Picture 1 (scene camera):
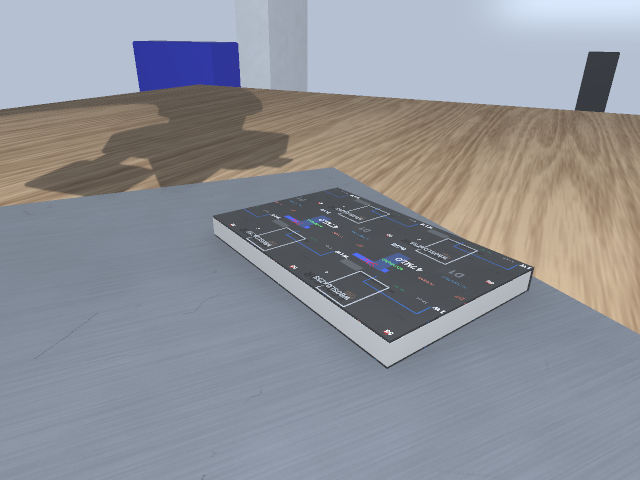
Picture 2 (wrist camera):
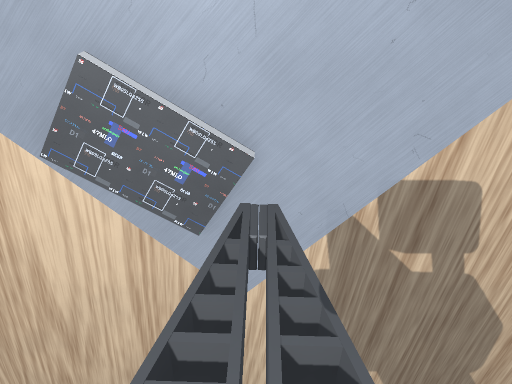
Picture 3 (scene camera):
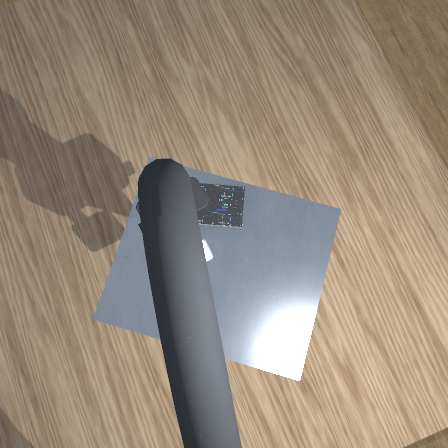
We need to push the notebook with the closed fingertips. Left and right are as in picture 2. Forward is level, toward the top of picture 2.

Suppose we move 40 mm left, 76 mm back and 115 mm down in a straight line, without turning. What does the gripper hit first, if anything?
Nothing
